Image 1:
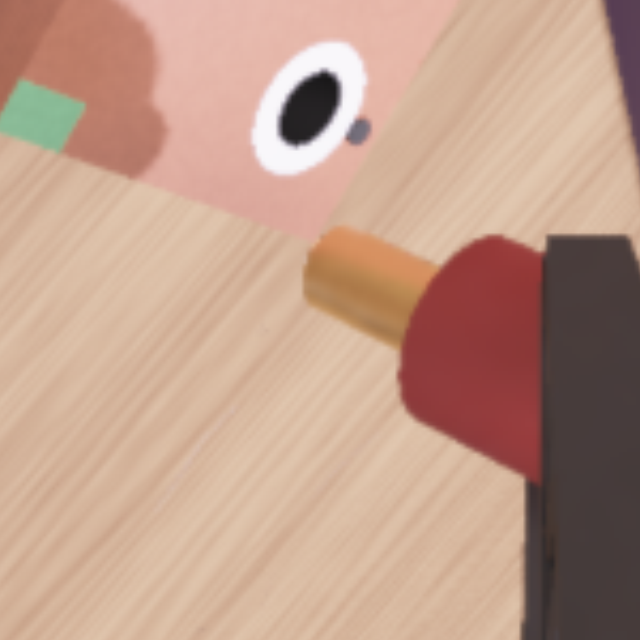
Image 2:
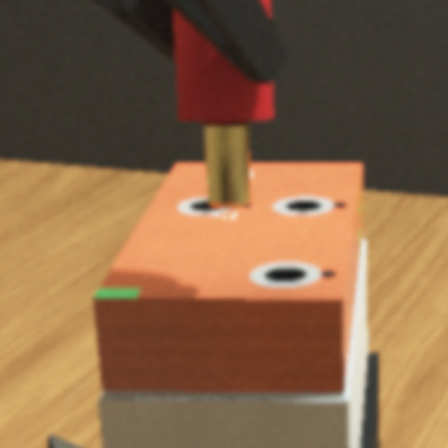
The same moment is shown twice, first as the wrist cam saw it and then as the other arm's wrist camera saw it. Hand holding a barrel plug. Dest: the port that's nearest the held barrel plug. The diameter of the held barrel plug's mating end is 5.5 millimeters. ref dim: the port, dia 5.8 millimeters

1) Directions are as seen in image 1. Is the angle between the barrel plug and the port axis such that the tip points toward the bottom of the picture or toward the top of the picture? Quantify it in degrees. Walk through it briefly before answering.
Tip at [324, 262]
10 mm back along its center line: [451, 324]
If it were straight, that would be at [438, 350]
The difference has a component of 28.8 px toward the top of the picture
At about 17.49 px/mm, that's 28.8 / 17.49 = 1.6 mm
Its tail end leans asin(1.6 / 10) = 9° that way, so its tip points toward the bottom of the picture
=> Down, 9°
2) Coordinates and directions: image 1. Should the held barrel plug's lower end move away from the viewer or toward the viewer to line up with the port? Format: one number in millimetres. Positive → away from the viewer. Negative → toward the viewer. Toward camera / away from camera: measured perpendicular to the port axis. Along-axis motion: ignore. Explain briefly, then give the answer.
Image 1: tip at [324, 262], port at [309, 108]
Image 2: tip at [229, 207], port at [285, 274]
Let g be the gap along the axis, d the offset away from image 1's camera, and s the offset downward in image 1
s ≈ 7.2 mm
In image 1 it looks 5.9 mm out along the axis: 0.8 g + 0.6 d - 0.02 s = 5.9
In image 2 it looks -6.7 mm across the axis (right is positive): 0.97 d - 0.26 s = -6.7
Solving: g = 11.3 mm, d = -5.0 mm
=> 5.0
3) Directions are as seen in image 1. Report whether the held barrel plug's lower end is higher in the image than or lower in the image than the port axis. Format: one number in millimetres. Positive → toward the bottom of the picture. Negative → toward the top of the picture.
7.2
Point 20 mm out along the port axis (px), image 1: [529, 264]
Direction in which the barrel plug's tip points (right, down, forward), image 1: [-0.75, -0.40, 0.53]
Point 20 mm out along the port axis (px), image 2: [280, 127]
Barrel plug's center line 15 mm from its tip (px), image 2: [225, 85]
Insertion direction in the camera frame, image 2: [0.01, 0.93, 0.36]
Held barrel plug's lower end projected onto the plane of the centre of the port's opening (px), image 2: [233, 292]
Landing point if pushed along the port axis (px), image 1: [204, 170]
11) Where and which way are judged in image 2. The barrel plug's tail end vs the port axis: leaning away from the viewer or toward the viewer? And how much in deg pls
Away, 10°
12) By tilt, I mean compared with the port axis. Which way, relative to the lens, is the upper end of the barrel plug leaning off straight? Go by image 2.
Away from the lens
